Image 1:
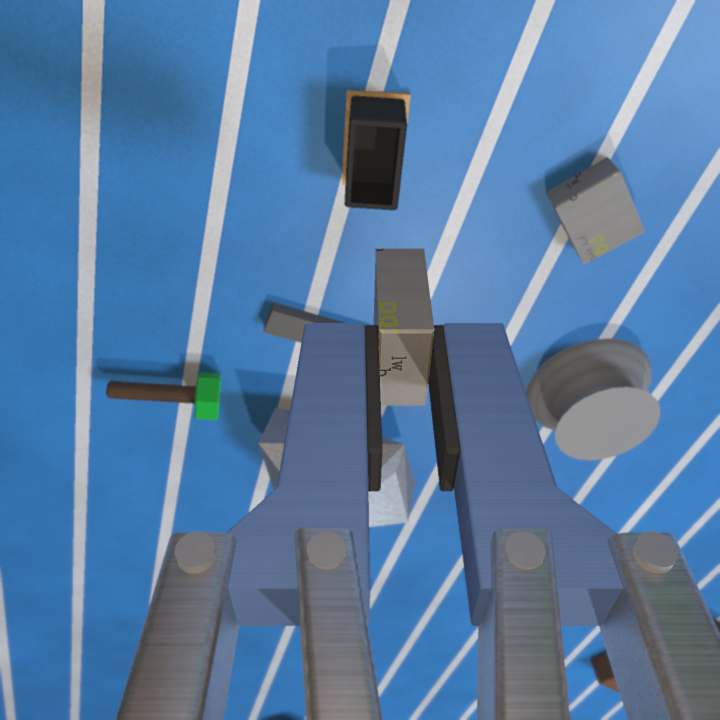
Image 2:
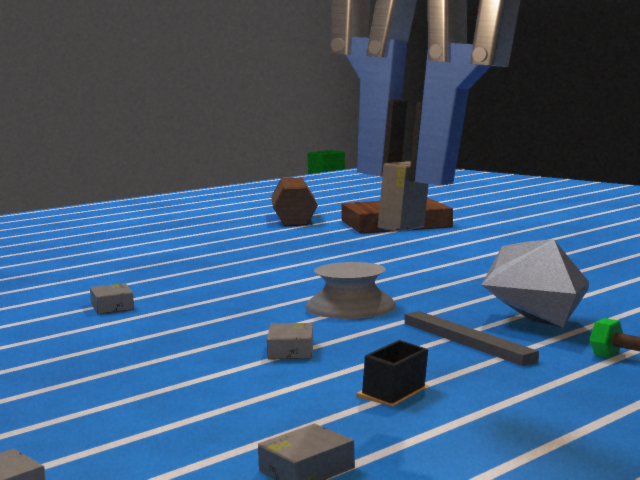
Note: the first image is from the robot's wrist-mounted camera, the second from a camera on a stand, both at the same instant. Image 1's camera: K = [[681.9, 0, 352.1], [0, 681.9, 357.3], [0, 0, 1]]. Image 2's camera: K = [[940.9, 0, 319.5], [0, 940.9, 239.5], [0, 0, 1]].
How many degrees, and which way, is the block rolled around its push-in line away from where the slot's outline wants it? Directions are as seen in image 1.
3.4° counterclockwise.
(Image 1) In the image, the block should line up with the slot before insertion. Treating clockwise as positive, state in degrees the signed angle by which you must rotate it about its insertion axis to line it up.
+3.4°
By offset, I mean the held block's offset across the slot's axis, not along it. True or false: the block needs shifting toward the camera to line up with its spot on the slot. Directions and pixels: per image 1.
True
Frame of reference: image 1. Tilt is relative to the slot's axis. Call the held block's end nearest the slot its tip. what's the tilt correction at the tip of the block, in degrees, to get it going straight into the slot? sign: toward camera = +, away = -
-4.3°
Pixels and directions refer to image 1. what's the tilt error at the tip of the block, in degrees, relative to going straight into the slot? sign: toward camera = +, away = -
+4.3°
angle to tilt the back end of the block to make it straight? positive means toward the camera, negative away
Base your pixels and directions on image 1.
+4.3°
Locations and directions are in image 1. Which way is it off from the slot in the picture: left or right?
Right
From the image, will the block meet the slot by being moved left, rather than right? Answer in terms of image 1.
Yes
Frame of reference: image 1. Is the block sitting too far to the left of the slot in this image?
No
